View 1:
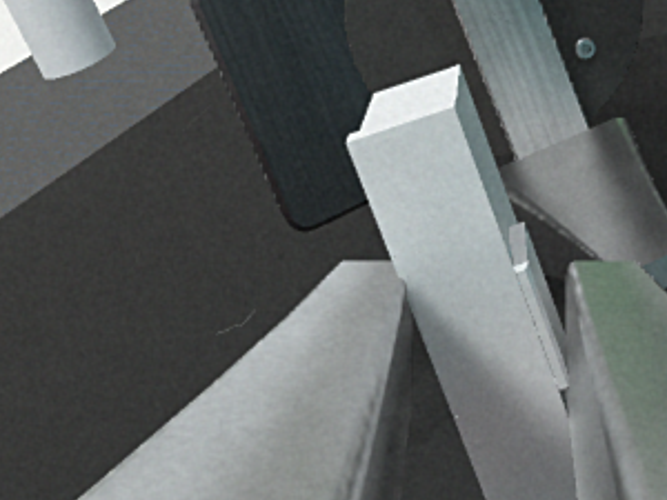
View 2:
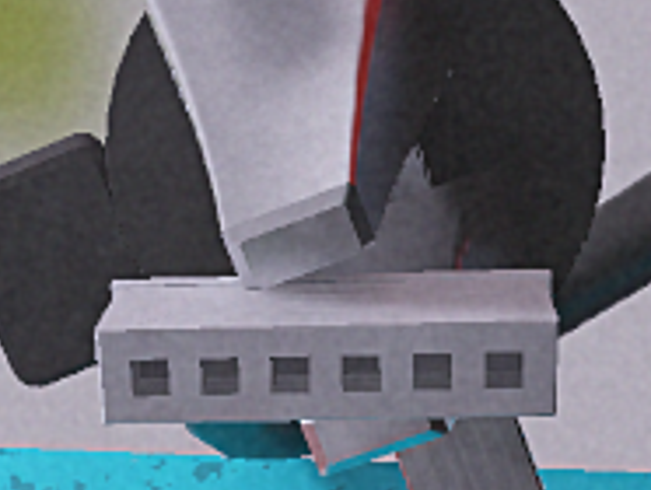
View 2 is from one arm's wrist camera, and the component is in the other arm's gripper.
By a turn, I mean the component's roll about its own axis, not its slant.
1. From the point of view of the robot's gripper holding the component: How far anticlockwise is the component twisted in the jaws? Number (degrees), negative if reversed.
19.2
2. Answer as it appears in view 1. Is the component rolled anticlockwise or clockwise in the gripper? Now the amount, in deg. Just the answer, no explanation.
anticlockwise, 19.2 deg
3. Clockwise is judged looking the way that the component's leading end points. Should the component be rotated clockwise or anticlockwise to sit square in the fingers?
clockwise
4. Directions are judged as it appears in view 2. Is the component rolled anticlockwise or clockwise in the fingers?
clockwise
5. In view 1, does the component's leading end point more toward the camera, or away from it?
away
